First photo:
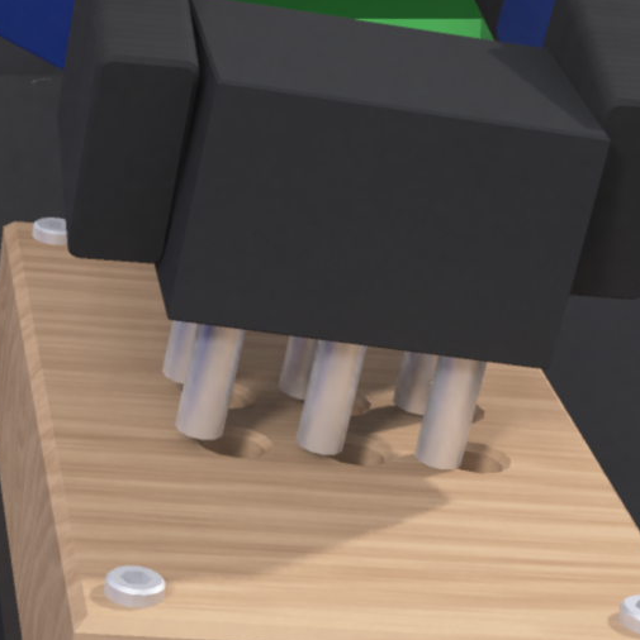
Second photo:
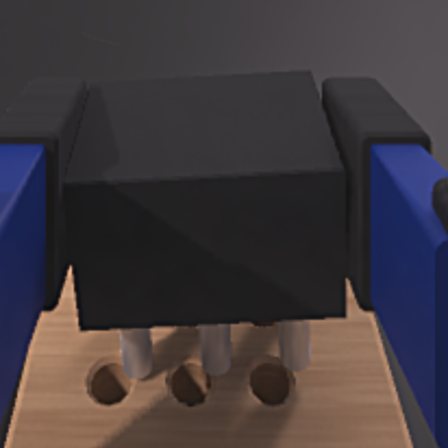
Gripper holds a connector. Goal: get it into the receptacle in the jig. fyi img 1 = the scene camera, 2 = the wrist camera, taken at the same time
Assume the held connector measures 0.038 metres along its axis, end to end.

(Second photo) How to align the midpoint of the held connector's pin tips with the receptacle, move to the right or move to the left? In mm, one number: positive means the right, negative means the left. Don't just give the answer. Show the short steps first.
Leading end at (215, 325), receptacle at (190, 341)
Gap along the axis ≈ 1.4 mm
Pushed straight in, it lands at (214, 331)
Its miss has a component of 24.2 px to the right
Scale that way ≈ 6.2 px/mm
Offset = 24.2 / 6.2 = 3.9 mm
Final answer: -3.9

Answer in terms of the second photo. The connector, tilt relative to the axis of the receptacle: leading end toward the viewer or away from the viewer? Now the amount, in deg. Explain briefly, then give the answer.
Leading end at (215, 325)
30 mm back along its center line: (204, 163)
If it were straight, that would be at (217, 170)
The difference has a component of 7.0 px away from the viewer
At about 4.72 px/mm, that's 7.0 / 4.72 = 1.5 mm
Its back end leans asin(1.5 / 30) = 3° that way, so its leading end points toward the viewer
Final answer: toward, 3°

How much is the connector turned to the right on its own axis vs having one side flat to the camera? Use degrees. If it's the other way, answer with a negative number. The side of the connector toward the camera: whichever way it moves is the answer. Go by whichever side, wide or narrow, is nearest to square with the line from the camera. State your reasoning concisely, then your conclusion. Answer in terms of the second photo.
Across its leading end, its midline runs from (131, 329) to (299, 320)
Square to the camera, that would run from (130, 331) to (299, 318)
So it's rolled about 1° to the left
Final answer: -1

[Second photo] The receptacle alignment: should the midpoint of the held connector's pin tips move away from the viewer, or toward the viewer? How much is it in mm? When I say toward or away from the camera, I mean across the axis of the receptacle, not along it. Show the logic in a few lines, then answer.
The second photo: leading end at (215, 325), receptacle at (190, 341)
The first photo: leading end at (310, 415), receptacle at (344, 424)
Let g be the gap along the axis, d the offset away from the second photo's camera, and s the offset to the right in the second photo
s ≈ 3.9 mm
In the second photo it looks 2.2 mm out along the axis: 0.62 g + 0.79 d - 0.02 s = 2.2
In the first photo it looks 0.4 mm out along the axis: 0.92 g - 0.37 d - 0.08 s = 0.4
Solving: g = 1.5 mm, d = 1.7 mm
Final answer: toward, 1.7 mm

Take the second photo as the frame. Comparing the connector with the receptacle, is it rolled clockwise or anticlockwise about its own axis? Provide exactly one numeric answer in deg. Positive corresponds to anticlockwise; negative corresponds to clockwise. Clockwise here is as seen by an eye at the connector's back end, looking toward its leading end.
0

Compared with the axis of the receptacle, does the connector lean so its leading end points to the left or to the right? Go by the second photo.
right

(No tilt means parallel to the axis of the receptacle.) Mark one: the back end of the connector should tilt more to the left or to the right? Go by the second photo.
right

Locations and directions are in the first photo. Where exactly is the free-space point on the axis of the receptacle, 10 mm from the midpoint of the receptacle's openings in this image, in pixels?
(358, 332)

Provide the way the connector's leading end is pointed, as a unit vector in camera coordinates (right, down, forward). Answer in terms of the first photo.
[-0.19, 0.90, 0.38]

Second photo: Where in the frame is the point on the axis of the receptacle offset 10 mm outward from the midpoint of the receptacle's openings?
(190, 292)

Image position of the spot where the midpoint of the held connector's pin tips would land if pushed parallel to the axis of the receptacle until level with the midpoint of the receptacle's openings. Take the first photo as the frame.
(308, 428)

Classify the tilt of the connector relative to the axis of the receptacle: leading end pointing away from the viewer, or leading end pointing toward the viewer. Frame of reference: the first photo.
away

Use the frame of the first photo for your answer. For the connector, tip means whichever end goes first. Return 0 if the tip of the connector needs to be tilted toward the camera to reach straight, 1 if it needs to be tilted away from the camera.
0

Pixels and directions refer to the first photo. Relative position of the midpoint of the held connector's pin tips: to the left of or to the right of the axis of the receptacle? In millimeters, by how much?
left, 3.5 mm

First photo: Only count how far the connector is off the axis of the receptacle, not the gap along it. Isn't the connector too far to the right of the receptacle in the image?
No
